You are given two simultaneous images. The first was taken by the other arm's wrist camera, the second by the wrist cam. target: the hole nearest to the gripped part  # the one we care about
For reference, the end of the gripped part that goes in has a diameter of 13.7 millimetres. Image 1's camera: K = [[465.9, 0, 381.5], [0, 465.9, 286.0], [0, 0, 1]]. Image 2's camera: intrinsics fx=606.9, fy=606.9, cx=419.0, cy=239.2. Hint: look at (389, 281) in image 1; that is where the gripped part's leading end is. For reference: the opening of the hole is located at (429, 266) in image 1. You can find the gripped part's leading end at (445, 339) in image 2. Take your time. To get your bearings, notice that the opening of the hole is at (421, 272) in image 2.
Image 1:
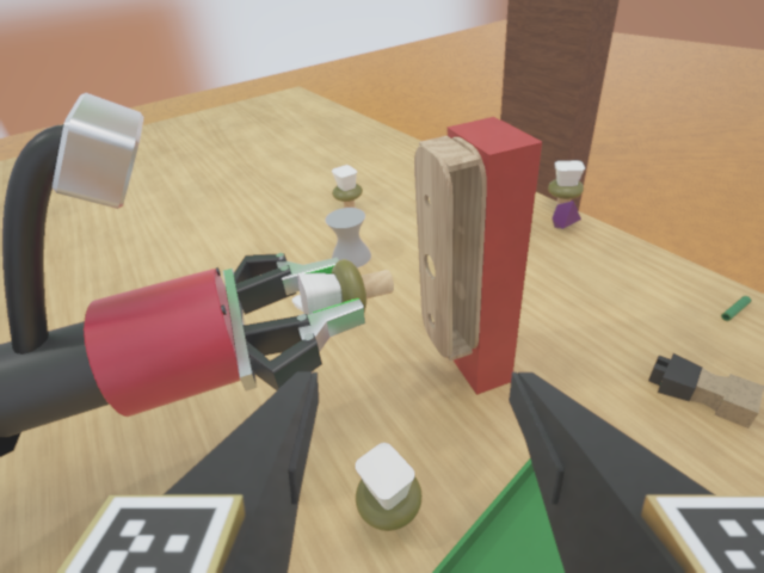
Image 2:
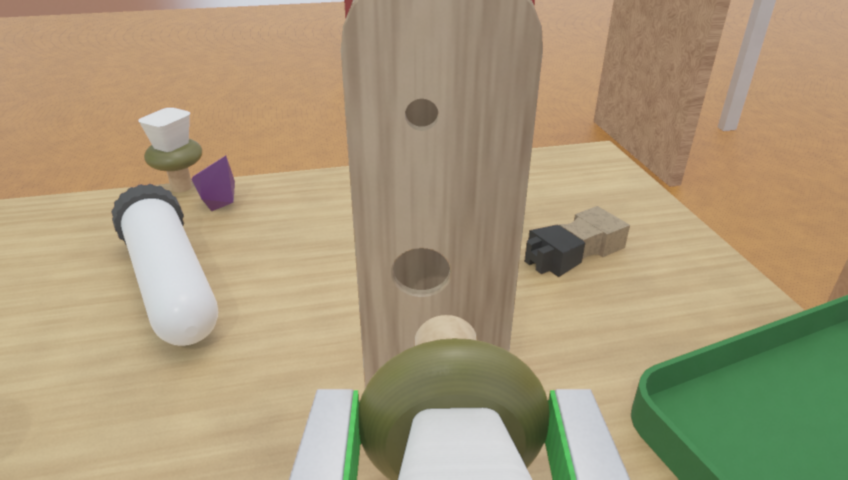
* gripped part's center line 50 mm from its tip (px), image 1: (304, 300)

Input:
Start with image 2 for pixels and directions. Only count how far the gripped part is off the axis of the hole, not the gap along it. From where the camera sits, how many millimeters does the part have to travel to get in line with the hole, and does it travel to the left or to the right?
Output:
5 mm, to the left

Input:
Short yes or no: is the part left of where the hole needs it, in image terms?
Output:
No
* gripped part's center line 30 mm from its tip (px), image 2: (455, 442)
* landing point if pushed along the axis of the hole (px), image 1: (433, 268)

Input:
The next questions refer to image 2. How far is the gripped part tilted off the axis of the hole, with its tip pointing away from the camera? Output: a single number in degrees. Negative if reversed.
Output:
6

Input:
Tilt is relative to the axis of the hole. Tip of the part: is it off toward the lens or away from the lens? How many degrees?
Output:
Away from the lens, 6°
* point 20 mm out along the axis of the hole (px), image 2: (421, 324)
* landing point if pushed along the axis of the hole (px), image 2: (441, 266)

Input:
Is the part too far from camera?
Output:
No

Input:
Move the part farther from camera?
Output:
Yes
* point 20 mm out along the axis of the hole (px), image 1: (398, 275)
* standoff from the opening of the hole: 0.027 m
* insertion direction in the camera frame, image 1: [0.94, -0.28, 0.22]

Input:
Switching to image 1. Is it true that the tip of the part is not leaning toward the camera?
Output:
Yes

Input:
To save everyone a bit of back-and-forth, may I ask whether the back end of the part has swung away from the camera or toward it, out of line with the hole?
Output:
Toward
